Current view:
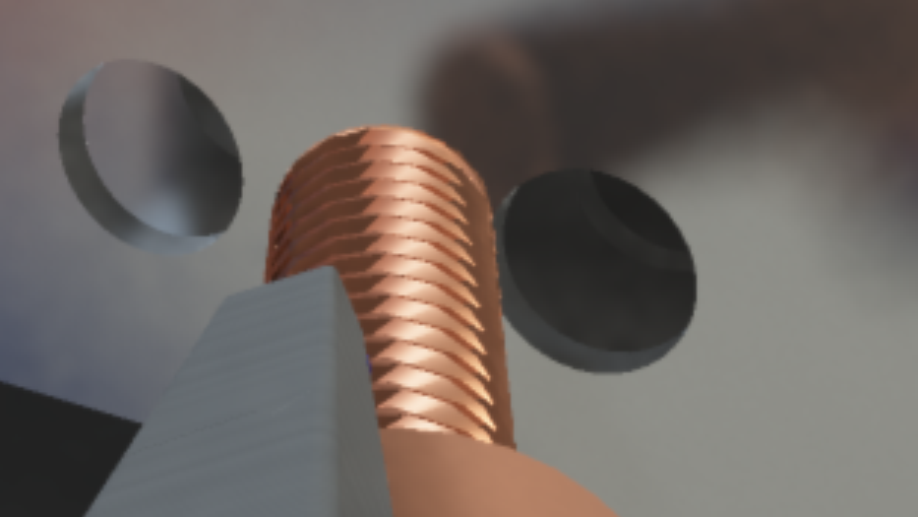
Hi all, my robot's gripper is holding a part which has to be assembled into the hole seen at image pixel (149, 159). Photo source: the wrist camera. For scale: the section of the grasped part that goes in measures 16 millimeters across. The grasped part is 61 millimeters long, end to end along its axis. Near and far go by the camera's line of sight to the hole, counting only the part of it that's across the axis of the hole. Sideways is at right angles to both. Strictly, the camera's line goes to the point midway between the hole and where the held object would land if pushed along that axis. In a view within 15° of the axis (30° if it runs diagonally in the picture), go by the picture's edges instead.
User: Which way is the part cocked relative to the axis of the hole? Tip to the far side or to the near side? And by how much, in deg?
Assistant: Far side, 16 deg
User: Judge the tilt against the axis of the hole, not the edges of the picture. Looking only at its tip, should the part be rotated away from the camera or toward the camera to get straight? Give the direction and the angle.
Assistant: Toward the camera, 16°
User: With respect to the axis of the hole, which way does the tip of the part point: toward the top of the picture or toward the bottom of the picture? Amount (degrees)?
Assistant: Up, 19 deg
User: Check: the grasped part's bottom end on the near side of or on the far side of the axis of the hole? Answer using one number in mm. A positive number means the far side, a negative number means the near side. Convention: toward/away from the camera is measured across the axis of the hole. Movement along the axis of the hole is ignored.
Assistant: -19.5
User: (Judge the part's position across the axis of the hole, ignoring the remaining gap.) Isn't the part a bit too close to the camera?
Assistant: Yes
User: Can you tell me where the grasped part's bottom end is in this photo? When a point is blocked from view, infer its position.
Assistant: (380, 219)
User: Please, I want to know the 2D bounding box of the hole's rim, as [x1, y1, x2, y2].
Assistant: [59, 59, 242, 254]
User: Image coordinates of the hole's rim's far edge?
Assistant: (87, 211)
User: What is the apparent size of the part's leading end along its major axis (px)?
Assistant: 204 px
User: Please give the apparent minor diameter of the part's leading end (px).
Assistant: 179 px
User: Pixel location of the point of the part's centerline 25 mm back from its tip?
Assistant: (381, 412)
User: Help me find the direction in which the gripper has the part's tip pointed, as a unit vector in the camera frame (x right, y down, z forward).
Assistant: [-0.05, -0.47, 0.88]
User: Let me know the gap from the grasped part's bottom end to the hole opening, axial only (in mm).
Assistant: 8.7 mm
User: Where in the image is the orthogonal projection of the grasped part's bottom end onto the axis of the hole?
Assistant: (90, 201)
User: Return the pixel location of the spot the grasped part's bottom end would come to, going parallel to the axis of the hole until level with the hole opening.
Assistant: (429, 174)
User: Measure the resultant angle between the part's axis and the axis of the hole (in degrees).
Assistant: 25 deg
